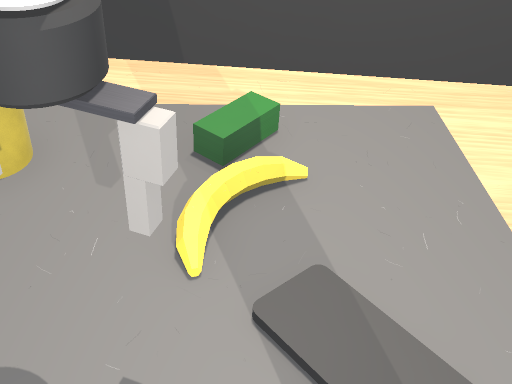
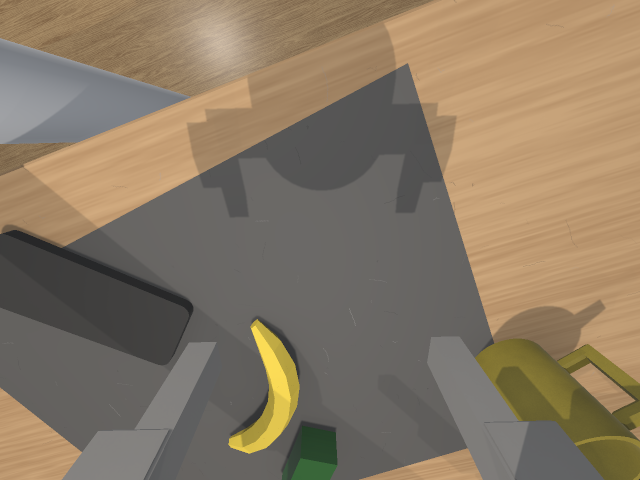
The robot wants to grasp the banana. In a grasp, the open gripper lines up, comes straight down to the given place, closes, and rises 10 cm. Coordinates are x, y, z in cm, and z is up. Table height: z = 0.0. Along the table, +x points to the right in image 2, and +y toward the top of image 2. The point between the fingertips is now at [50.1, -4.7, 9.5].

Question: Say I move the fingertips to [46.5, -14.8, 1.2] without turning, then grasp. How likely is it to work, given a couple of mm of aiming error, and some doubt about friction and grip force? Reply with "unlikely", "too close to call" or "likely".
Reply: too close to call

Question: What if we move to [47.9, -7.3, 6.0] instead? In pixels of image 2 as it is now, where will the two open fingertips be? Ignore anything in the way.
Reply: [211, 342] and [366, 338]

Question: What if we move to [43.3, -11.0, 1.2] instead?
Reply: [185, 336] and [301, 334]

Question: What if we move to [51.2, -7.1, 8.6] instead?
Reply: [252, 374] and [436, 370]

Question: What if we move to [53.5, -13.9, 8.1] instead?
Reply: [298, 444] and [451, 441]

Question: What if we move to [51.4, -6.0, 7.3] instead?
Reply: [259, 340] and [433, 336]

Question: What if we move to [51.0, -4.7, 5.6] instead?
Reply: [257, 305] and [419, 301]

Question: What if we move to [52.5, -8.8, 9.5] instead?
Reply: [275, 410] and [461, 406]

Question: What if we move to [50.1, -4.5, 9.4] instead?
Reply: [220, 347] and [427, 342]
